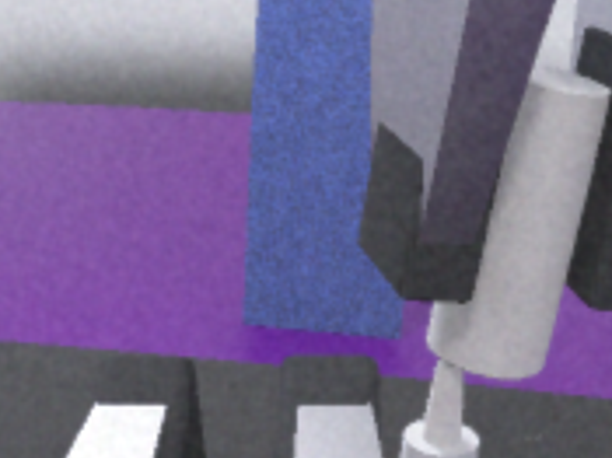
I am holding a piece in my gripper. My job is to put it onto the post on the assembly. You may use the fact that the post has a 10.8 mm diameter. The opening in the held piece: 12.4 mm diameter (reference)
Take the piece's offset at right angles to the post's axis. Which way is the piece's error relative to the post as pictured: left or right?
Right
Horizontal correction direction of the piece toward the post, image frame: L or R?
L
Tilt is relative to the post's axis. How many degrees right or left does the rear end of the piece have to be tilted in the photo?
5° left.
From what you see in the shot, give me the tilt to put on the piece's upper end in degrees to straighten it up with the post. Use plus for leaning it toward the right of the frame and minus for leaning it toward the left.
-5°
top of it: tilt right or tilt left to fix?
left
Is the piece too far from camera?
Yes
